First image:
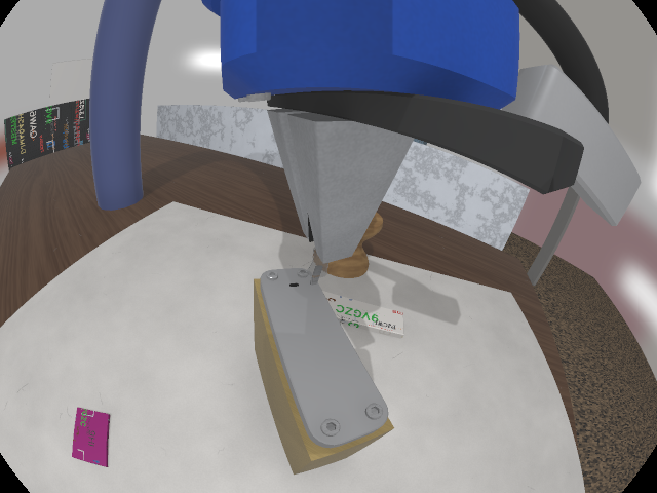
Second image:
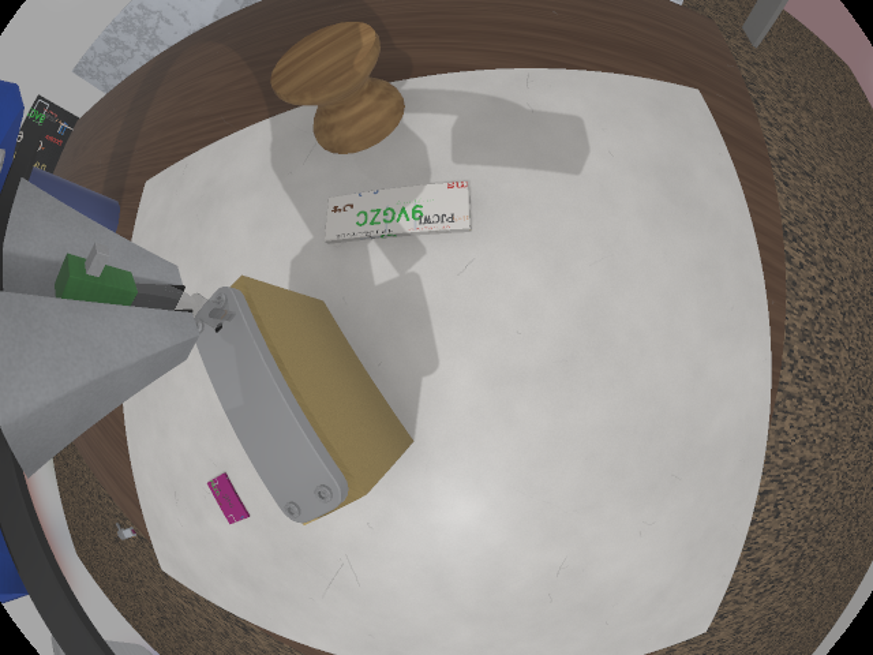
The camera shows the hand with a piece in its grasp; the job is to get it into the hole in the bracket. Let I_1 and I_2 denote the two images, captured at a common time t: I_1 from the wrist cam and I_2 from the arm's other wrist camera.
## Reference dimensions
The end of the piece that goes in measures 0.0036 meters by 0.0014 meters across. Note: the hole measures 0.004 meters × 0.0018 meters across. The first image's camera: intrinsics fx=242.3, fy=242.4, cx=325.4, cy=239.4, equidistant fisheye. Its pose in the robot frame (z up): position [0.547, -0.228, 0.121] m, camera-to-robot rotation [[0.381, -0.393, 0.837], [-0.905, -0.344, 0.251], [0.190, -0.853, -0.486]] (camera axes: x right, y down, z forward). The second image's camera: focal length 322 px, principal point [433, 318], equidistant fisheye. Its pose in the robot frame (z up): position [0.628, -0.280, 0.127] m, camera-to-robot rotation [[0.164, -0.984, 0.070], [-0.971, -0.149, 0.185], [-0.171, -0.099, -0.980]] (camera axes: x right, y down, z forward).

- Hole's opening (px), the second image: [218, 327]
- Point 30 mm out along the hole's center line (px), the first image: [303, 222]
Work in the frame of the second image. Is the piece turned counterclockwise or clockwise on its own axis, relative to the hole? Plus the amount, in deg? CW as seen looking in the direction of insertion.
Can't tell exactly from this view: somewhere between 18 deg clockwise and 12 deg counterclockwise. A closer look or another angle would help.
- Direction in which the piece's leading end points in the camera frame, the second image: [0.09, 0.11, 0.99]
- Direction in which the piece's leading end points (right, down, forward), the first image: [-0.27, 0.83, 0.48]
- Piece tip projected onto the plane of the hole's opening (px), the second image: [234, 316]
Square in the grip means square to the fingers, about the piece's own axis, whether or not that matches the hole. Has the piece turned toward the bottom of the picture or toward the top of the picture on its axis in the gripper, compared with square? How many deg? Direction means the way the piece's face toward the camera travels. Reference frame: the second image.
Can't tell exactly from this view: probably between 26 deg up and 5 deg down. A closer look or another angle would help.
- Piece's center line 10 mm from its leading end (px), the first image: [319, 265]
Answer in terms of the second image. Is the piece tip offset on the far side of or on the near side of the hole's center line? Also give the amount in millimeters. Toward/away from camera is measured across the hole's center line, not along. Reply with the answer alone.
Near side, 7.4 mm
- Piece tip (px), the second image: [232, 316]
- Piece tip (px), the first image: [313, 283]
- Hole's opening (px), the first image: [294, 284]
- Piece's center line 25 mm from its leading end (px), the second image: [172, 304]
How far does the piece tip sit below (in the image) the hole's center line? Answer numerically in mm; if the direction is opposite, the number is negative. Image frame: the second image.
-4.1
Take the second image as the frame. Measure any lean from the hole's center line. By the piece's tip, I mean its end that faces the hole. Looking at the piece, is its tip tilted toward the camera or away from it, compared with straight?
away
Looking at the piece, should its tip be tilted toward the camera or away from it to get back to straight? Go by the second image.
toward
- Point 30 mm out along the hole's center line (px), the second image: [142, 318]
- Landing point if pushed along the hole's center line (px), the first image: [313, 285]
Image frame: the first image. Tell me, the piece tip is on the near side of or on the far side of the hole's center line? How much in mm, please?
Far side, 1.9 mm
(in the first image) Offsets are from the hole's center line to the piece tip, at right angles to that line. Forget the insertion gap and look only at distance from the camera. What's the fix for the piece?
Move it toward the camera.
